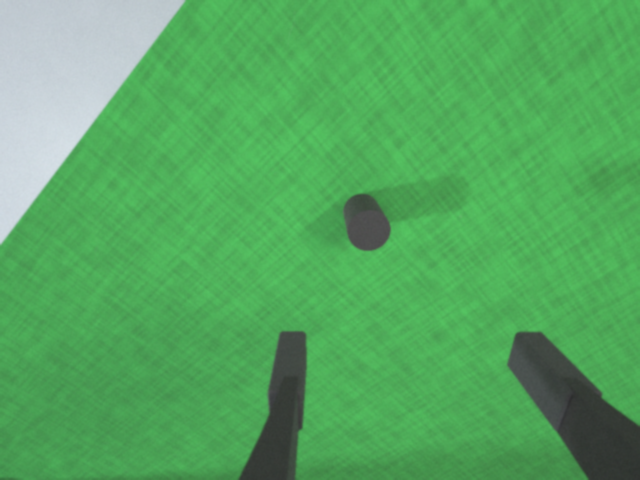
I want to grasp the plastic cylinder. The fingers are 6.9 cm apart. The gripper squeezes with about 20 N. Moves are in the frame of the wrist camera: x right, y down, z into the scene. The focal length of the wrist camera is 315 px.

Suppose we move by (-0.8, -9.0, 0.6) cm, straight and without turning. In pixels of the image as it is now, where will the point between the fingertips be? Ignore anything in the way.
(381, 93)

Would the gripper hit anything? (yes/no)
no
